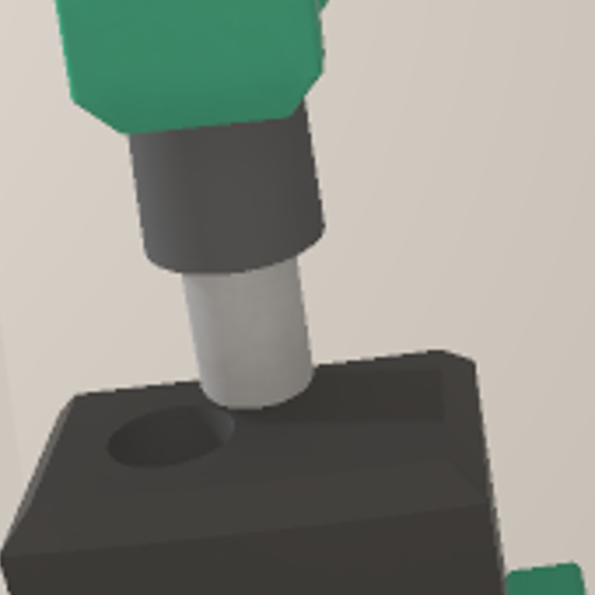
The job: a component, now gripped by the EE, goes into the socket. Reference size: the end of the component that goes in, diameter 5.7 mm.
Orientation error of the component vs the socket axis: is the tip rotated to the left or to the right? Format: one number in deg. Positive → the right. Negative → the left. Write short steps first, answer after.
Tip at (258, 381)
10 mm back along its center line: (228, 197)
If it were straight, that would be at (221, 194)
The difference has a component of 5.6 px to the right
At about 20.81 px/mm, that's 5.6 / 20.81 = 0.3 mm
Its back end leans asin(0.3 / 10) = 2° that way, so its tip points to the left
Final answer: -2
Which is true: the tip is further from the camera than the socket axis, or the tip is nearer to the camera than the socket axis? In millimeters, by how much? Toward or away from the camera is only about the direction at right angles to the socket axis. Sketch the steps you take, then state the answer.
Tip at (258, 381), socket at (170, 435)
Gap along the axis ≈ 0.9 mm
Pushed straight in, it lands at (261, 397)
Its miss has a component of 19.1 px further from the camera
Scale that way ≈ 8.6 px/mm
Offset = 19.1 / 8.6 = 2.2 mm
Final answer: further, 2.2 mm
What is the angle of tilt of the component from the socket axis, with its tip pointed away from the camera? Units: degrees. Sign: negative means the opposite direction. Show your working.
Tip at (258, 381)
10 mm back along its center line: (228, 197)
If it were straight, that would be at (221, 194)
The difference has a component of 3.6 px nearer to the camera
At about 6.35 px/mm, that's 3.6 / 6.35 = 0.6 mm
Its back end leans asin(0.6 / 10) = 3° that way, so its tip points further from the camera
Final answer: 3
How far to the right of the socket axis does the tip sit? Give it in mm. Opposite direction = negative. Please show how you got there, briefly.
Tip at (258, 381), socket at (170, 435)
Gap along the axis ≈ 0.9 mm
Pushed straight in, it lands at (261, 397)
Its miss has a component of 96.7 px to the right
Scale that way ≈ 20.05 px/mm
Offset = 96.7 / 20.05 = 4.8 mm
Final answer: 4.8
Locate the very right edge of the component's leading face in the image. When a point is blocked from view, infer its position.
(313, 371)
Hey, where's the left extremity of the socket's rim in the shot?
(107, 448)
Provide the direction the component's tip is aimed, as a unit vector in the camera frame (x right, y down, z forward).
[0.07, 0.94, 0.34]
